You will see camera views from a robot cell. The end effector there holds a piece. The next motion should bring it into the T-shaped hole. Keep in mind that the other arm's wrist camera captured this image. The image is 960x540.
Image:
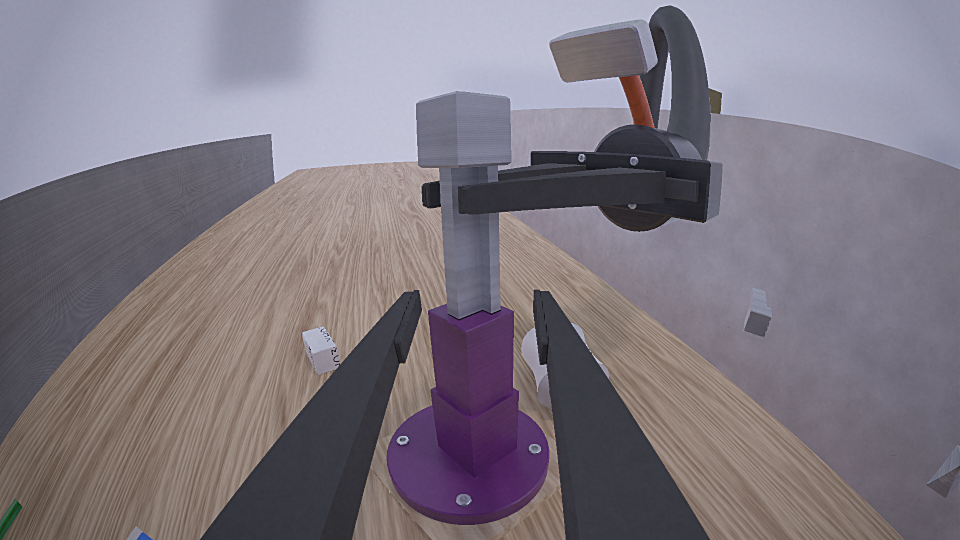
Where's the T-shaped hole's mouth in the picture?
(470, 310)
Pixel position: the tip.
(470, 309)
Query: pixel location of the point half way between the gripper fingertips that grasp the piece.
(442, 198)
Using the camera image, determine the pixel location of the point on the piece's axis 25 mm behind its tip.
(467, 248)
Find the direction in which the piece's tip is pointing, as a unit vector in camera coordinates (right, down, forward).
[0.02, 0.95, 0.33]
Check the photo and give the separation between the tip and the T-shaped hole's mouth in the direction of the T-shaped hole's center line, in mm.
0
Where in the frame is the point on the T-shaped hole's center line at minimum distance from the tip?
(470, 309)
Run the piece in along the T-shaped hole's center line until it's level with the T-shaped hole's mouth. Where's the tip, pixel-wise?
(470, 310)
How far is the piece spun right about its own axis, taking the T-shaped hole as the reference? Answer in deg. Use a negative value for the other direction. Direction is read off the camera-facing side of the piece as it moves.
0
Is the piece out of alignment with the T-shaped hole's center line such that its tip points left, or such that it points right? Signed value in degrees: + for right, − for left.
0
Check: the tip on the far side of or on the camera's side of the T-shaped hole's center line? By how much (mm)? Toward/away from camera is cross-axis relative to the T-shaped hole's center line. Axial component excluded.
0 mm
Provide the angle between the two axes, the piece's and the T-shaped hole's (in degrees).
1
